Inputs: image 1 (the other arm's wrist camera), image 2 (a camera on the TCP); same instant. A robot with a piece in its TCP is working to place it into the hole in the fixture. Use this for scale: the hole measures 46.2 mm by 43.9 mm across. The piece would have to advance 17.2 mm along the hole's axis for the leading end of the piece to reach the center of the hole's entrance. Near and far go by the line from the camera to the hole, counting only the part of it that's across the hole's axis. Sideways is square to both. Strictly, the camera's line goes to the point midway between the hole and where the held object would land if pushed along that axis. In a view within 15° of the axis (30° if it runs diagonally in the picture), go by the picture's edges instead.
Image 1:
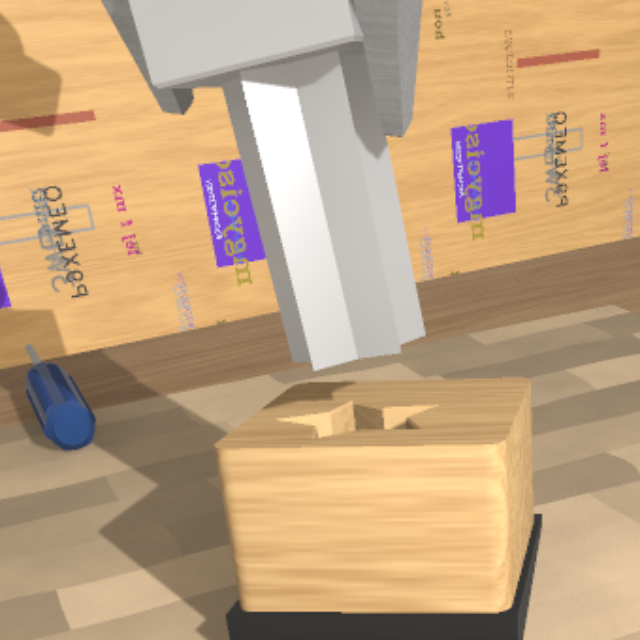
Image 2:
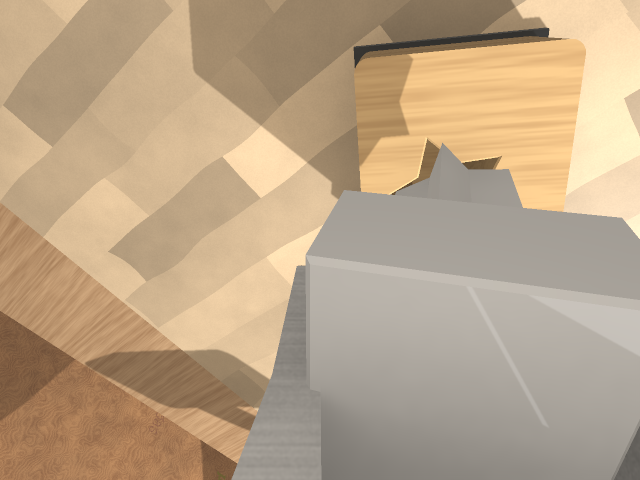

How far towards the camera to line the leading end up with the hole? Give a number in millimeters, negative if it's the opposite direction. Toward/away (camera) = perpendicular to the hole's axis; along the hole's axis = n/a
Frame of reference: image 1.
5
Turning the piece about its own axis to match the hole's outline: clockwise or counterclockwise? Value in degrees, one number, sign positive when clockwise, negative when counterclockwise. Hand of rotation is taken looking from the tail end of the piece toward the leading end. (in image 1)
-6
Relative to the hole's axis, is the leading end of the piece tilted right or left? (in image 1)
right
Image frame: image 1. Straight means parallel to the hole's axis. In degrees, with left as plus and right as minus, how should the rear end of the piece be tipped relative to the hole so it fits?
-8°
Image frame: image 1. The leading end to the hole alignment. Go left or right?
left
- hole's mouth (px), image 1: x=359, y=417
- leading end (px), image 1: x=358, y=352
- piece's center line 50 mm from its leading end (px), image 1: x=314, y=157
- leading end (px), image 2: x=453, y=197
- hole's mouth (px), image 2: x=445, y=195
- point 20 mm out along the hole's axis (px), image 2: x=453, y=213
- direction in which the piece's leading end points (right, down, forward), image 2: [0.25, -0.44, 0.86]
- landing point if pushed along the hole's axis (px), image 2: x=447, y=182
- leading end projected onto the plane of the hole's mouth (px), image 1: x=364, y=413
